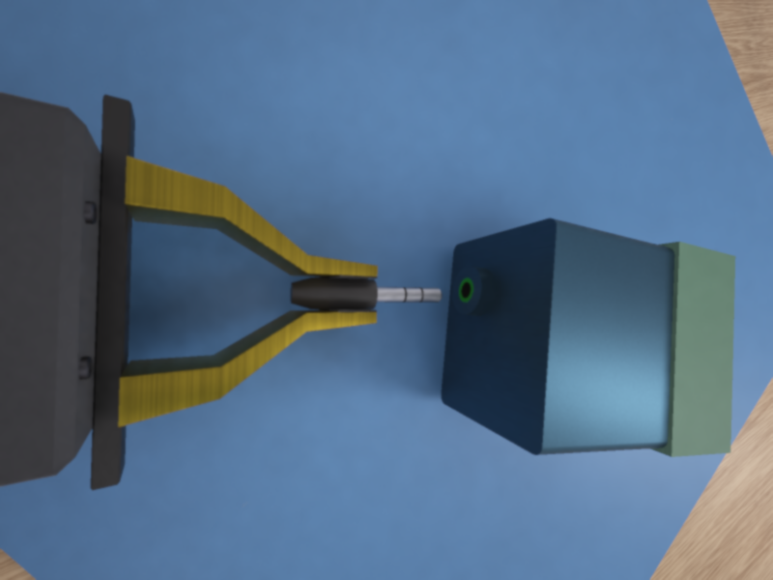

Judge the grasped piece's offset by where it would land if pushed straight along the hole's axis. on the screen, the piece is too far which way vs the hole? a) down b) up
a
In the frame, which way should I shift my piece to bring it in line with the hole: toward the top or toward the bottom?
top
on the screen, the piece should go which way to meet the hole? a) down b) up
b
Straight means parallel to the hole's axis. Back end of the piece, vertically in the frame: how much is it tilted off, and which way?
5.8°, down
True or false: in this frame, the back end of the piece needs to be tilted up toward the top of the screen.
True
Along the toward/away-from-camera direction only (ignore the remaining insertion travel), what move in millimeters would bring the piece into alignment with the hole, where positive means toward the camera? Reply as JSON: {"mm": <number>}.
{"mm": 8.7}
